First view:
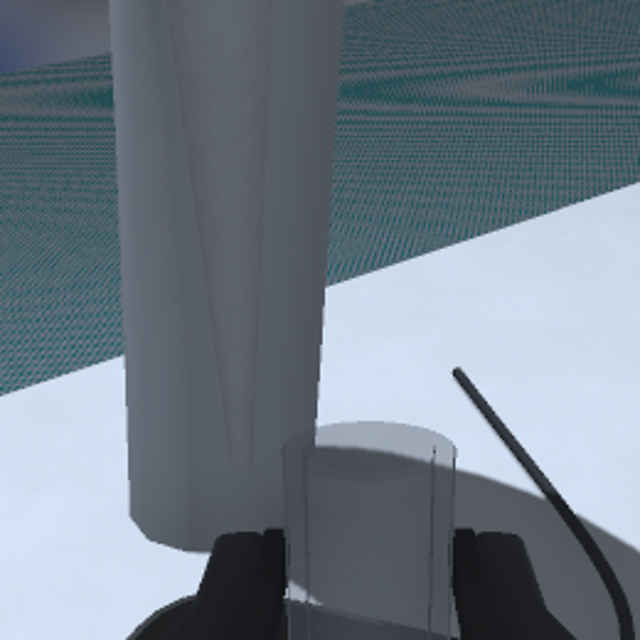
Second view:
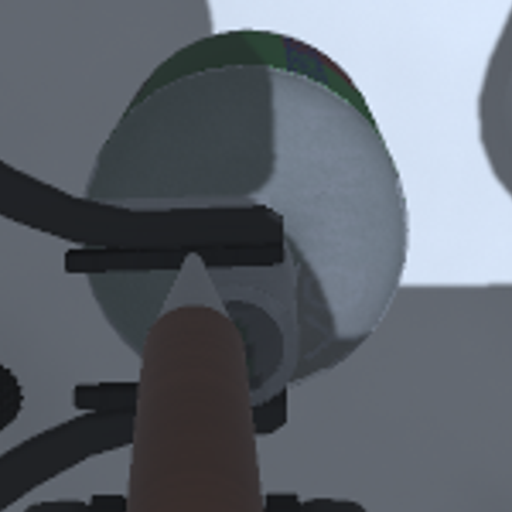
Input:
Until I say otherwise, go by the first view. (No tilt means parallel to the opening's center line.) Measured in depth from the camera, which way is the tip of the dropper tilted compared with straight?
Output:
Toward the camera
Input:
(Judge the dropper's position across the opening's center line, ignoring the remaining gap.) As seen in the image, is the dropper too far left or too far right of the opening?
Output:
Too far left
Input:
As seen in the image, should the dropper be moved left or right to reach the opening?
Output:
Right
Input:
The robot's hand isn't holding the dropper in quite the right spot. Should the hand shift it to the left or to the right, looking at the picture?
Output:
It should shift it to the right.
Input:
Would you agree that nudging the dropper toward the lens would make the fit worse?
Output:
Yes
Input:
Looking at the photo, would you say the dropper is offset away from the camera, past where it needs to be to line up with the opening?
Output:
No
